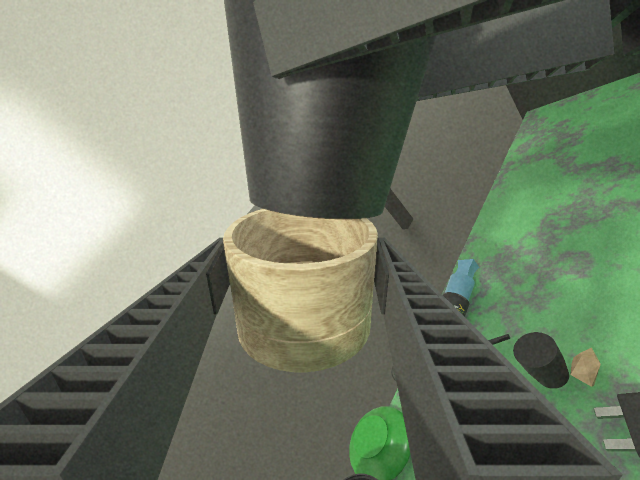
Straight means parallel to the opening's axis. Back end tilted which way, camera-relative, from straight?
Away from the camera.
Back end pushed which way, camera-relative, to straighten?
Toward the camera.
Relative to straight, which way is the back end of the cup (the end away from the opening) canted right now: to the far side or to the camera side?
Far side
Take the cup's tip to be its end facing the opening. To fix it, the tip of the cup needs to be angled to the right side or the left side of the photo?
It needs to be angled to the right side.
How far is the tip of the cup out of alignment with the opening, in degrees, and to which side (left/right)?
6 degrees, left
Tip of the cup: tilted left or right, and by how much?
Left by 6°
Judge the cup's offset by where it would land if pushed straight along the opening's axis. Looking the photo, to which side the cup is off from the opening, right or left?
Right
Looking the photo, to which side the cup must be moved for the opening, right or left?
Left
